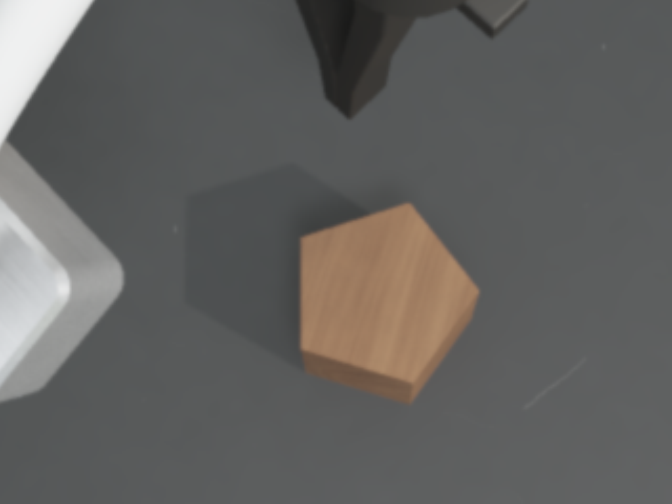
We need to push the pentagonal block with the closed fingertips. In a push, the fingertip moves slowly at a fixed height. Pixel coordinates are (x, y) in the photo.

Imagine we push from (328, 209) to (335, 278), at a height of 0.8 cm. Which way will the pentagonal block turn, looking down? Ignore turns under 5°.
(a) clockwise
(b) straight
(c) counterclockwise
c
